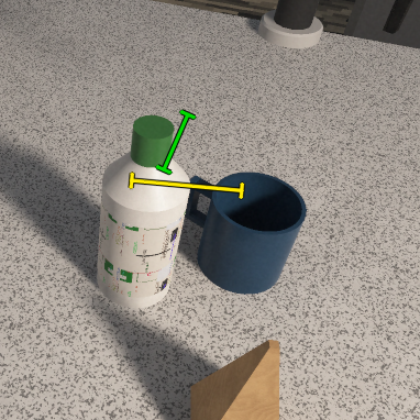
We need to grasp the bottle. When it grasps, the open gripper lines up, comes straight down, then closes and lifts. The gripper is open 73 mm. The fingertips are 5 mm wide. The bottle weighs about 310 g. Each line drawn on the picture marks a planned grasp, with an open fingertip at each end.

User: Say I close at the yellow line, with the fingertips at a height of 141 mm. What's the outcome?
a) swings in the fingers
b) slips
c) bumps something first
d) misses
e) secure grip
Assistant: d
